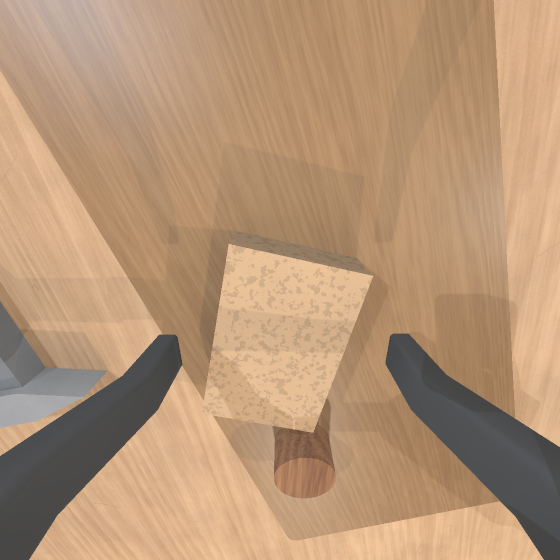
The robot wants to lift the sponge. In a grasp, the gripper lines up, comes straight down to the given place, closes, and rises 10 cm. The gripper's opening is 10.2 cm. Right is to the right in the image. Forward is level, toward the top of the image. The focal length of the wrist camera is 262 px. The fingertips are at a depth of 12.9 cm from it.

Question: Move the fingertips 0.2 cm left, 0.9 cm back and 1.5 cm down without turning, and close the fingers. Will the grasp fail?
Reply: No
